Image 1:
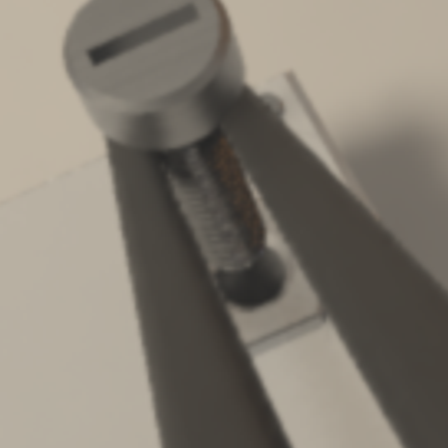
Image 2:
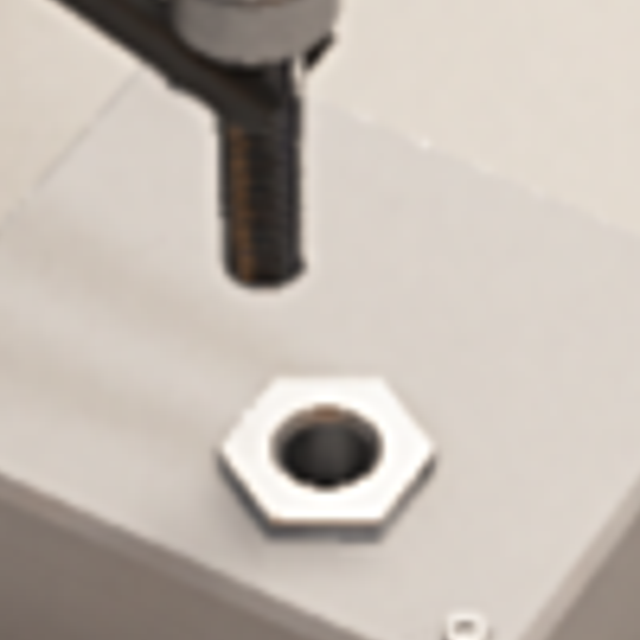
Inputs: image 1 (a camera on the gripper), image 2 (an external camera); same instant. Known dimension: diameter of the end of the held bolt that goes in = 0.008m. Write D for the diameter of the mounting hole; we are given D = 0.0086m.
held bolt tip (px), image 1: (231, 237)
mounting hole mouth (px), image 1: (248, 270)
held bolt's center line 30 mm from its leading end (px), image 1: (166, 88)
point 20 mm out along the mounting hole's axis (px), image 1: (206, 185)
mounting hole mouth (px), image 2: (326, 447)
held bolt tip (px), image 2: (265, 263)
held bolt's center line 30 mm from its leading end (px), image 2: (256, 17)
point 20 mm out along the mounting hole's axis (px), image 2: (331, 290)
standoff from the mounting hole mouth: 20 mm
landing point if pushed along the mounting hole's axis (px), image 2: (261, 418)
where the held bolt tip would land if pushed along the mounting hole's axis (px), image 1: (271, 320)
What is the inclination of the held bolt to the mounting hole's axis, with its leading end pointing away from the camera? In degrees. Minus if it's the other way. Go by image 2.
0
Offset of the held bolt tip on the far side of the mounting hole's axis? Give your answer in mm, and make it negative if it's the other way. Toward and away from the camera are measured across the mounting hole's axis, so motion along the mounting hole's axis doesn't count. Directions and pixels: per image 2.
4
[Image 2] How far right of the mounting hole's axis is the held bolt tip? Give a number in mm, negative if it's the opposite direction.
-6
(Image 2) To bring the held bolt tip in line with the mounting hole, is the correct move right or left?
right
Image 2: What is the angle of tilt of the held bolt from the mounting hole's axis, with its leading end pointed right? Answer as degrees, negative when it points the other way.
2
